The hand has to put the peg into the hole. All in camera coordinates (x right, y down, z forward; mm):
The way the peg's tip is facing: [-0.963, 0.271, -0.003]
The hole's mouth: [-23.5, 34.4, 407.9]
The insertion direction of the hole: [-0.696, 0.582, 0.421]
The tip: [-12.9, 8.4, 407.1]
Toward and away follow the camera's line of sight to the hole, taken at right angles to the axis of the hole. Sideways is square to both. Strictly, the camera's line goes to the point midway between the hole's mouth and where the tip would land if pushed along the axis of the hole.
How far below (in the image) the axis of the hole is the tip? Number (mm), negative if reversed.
-13.3

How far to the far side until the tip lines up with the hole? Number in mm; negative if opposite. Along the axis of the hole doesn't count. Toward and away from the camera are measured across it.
-9.6

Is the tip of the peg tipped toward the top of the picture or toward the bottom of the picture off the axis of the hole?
up

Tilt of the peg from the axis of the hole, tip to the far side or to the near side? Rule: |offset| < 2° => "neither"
near side
